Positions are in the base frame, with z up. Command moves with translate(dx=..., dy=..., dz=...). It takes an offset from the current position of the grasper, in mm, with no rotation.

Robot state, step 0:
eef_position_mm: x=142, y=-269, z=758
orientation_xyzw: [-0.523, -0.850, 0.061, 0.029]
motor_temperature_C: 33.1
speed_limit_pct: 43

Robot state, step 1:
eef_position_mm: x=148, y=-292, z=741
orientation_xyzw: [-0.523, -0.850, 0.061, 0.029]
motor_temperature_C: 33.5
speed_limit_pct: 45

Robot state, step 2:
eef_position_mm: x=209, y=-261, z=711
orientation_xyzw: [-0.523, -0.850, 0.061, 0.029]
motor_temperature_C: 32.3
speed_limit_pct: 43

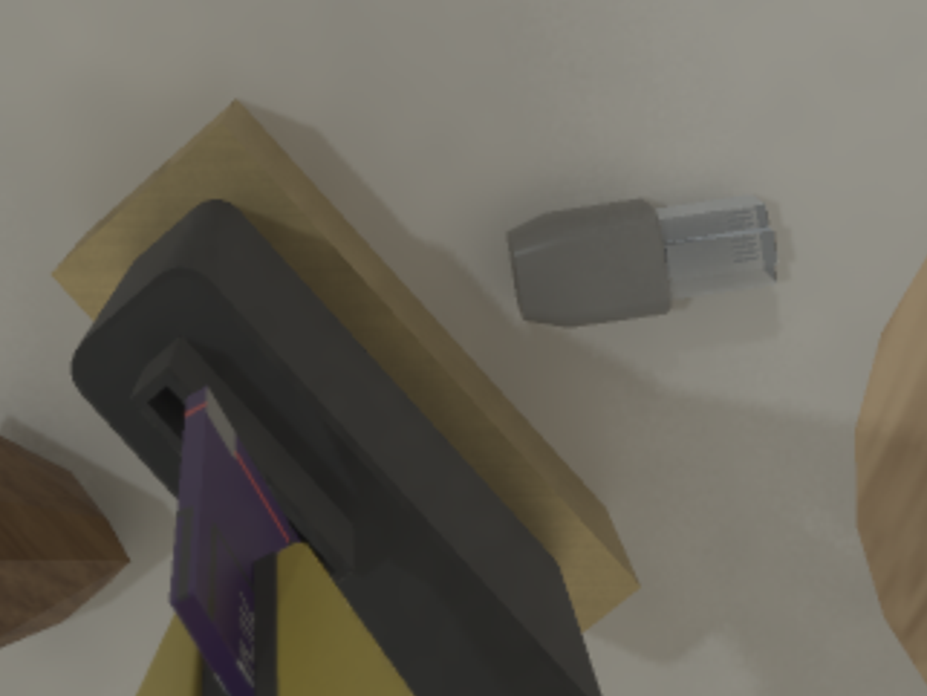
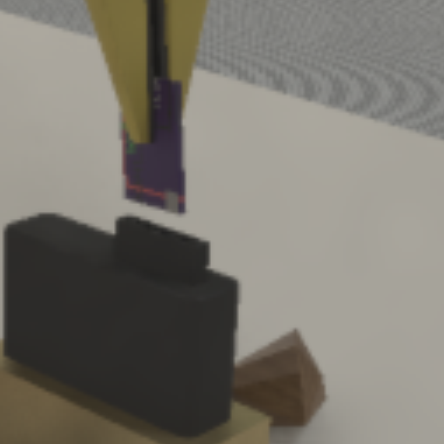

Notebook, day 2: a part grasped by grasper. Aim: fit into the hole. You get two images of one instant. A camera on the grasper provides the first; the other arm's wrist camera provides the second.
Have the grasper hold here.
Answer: translate(dx=0, dy=0, dz=0)

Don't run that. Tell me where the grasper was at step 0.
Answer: x=142, y=-269, z=758
